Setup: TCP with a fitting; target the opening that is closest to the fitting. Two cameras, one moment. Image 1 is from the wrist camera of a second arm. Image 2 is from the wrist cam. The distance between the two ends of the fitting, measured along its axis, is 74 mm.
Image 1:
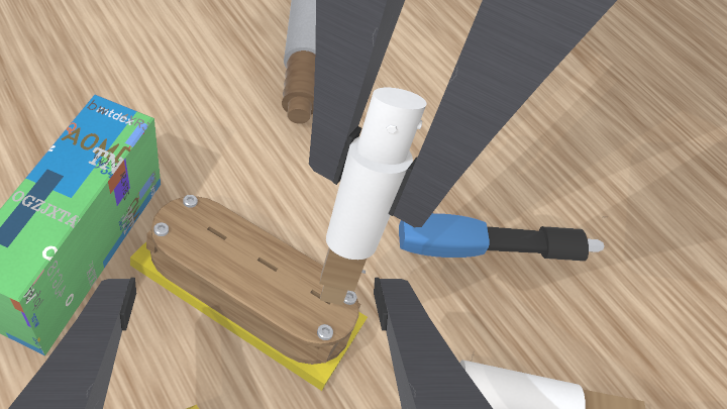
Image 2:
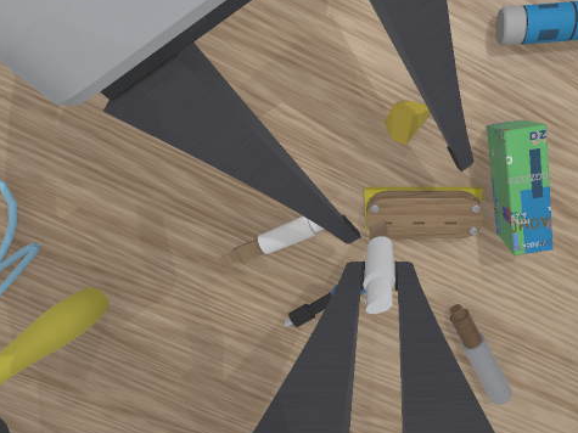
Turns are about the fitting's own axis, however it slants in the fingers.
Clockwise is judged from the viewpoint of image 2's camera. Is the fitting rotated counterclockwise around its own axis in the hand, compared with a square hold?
yes
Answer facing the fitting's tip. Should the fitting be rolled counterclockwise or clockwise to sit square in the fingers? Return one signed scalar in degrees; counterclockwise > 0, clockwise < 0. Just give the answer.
22
